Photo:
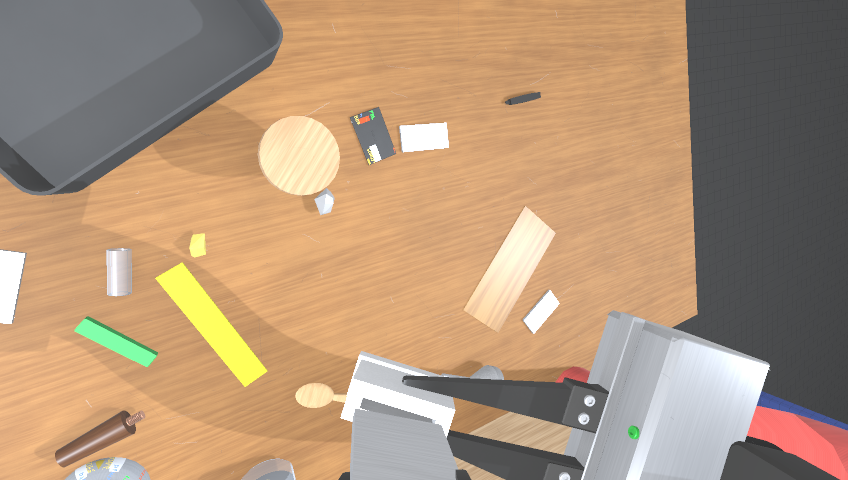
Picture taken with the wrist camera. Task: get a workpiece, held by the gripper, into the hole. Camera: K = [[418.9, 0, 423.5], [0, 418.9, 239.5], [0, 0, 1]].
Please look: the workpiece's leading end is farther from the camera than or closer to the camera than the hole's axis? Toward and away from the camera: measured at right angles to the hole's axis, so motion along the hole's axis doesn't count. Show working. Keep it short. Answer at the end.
Leading end at x=397, y=421, hole at x=397, y=414
Gap along the axis ≈ 25.5 mm
Pushed straight in, it lands at x=401, y=390
Its miss has a component of 23.4 px closer to the camera
Scale that way ≈ 2.64 px/mm
Offset = 23.4 / 2.64 = 8.9 mm
So: closer
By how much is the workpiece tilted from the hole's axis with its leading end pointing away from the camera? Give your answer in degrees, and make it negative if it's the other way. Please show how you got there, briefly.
If it were straight, the workpiece would be seen about 25° from end-on
It's seen about 27° from end-on
Its rear end leans 27 - 25 = 2° farther from the camera, so its leading end points closer to the camera
So: -2
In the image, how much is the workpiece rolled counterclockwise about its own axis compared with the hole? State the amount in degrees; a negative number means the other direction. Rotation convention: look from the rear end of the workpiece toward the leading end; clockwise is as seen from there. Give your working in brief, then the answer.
Across its leading end, its midline runs from x=353, y=413 to x=440, y=429
Matched to the hole, that would run from x=354, y=411 to x=439, y=431
So it's rolled about 3° counterclockwise
So: 3
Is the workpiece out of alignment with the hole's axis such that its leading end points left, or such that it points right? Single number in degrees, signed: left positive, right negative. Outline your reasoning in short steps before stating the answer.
Leading end at x=397, y=421
20 mm back along its center line: x=403, y=457
If it were straight, that would be at x=393, y=455
The difference has a component of 10.2 px right
At about 3.74 px/mm, that's 10.2 / 3.74 = 2.7 mm
Its rear end leans asin(2.7 / 20) = 8° that way, so its leading end points left
So: 8
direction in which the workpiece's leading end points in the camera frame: [-0.14, -0.05, 0.99]
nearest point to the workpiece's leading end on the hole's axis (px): x=393, y=449
